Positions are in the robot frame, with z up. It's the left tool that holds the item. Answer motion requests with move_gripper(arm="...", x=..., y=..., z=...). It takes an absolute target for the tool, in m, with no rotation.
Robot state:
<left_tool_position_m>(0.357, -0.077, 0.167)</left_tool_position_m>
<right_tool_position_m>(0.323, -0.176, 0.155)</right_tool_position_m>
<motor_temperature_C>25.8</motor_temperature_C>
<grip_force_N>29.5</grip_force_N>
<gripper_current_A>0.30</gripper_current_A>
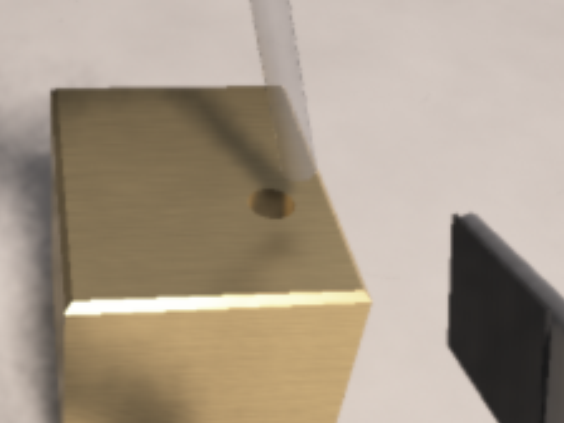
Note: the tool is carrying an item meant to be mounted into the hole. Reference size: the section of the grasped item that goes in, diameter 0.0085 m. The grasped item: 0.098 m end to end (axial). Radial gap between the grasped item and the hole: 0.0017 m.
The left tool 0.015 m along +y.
move_gripper(arm="left", x=0.357, y=-0.062, z=0.167)
